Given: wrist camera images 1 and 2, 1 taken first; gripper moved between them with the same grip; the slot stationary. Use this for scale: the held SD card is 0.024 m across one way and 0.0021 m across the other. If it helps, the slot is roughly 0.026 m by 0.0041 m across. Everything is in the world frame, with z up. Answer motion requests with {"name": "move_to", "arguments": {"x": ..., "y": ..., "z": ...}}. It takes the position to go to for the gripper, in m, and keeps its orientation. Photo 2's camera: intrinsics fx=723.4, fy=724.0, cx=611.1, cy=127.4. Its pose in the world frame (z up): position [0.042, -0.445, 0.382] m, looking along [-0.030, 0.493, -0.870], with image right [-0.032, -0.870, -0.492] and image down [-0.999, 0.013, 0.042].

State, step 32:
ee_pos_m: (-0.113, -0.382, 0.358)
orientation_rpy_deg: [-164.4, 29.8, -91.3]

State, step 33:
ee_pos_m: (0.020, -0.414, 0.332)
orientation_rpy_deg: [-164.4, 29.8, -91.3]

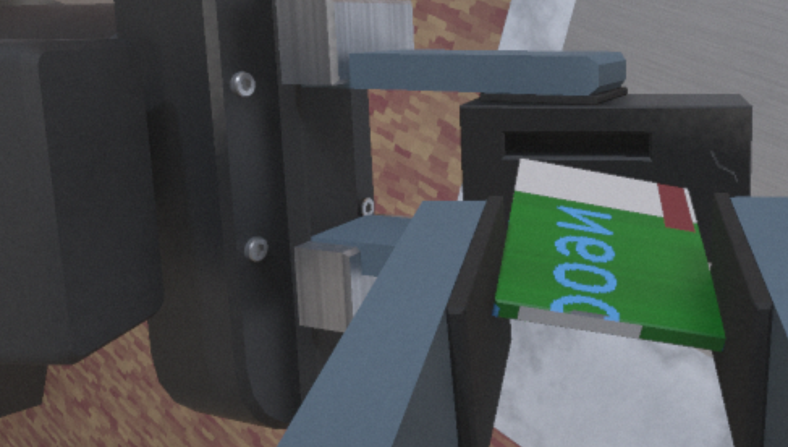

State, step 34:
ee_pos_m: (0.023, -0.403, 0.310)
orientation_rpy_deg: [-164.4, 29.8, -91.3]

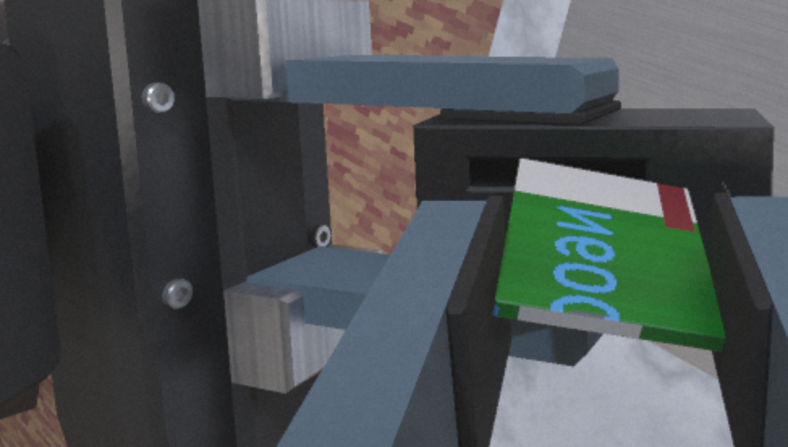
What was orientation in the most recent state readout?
[-164.4, 29.8, -91.3]
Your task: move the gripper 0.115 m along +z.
{"name": "move_to", "arguments": {"x": 0.023, "y": -0.403, "z": 0.425}}
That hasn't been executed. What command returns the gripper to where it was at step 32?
{"name": "move_to", "arguments": {"x": -0.113, "y": -0.382, "z": 0.358}}
